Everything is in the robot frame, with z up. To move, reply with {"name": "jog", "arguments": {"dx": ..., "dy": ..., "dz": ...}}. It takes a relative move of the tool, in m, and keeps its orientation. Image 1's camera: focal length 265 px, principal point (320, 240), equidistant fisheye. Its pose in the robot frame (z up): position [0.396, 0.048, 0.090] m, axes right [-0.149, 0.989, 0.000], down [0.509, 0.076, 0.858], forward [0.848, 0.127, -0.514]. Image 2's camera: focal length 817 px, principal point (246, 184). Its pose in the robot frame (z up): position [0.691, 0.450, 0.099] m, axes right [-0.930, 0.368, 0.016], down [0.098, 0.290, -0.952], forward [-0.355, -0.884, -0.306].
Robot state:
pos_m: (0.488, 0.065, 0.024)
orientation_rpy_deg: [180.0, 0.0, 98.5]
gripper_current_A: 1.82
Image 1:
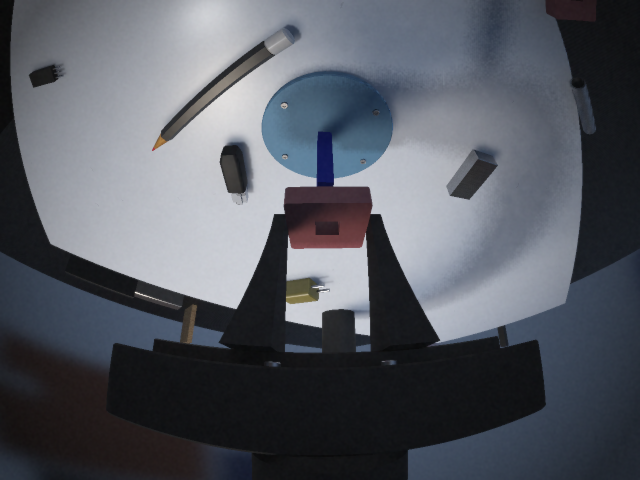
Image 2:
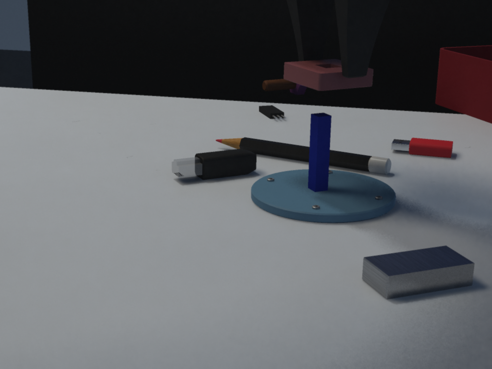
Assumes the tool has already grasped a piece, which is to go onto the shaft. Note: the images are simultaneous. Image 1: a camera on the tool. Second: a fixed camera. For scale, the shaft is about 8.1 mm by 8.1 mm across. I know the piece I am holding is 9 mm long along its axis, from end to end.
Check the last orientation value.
[180.0, 0.0, 98.5]
